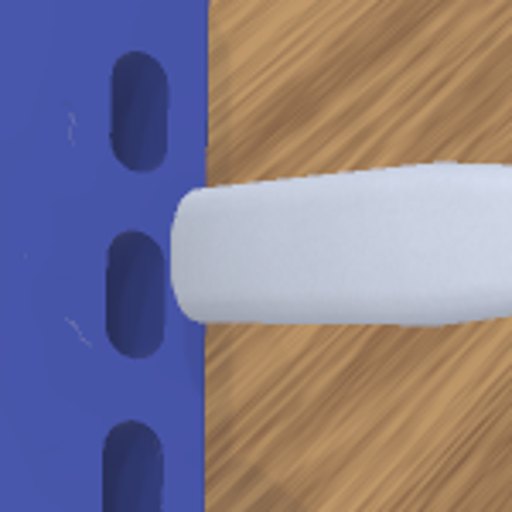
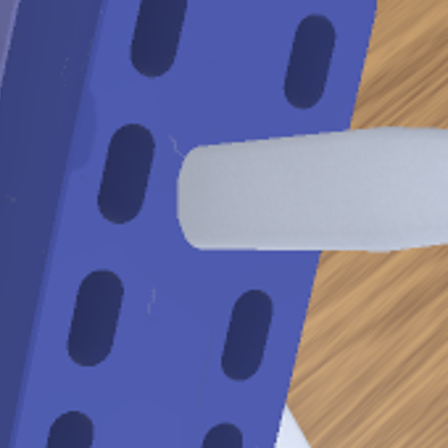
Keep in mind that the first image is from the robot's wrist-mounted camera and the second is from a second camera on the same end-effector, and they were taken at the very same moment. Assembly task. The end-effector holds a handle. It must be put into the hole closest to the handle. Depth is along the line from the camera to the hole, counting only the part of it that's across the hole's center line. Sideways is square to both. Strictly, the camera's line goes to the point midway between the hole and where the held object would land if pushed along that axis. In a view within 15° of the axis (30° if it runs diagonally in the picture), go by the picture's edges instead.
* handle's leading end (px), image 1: x=187, y=256
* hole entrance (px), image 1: x=135, y=294
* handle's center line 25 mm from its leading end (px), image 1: x=299, y=250
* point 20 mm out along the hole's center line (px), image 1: x=214, y=257
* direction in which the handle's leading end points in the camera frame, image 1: [-0.53, 0.00, 0.85]
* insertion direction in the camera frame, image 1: [-0.54, 0.21, 0.82]
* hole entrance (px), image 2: x=126, y=173
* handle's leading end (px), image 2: x=190, y=198
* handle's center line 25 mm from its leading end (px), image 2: x=278, y=193
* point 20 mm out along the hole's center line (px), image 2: x=182, y=196
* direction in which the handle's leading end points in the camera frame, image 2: [-0.53, 0.00, 0.85]
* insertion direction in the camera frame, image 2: [-0.50, -0.21, 0.84]
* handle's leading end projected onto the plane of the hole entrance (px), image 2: x=139, y=177
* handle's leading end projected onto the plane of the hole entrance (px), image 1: x=117, y=290
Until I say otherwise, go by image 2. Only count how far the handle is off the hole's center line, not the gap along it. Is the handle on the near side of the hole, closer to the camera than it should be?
No
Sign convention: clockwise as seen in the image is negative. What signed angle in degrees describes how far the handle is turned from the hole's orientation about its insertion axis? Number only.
7
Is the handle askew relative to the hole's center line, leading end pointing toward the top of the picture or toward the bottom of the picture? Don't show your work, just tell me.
down
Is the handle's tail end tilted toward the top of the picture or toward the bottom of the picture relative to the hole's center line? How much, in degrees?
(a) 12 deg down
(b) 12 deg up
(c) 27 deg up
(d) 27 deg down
b
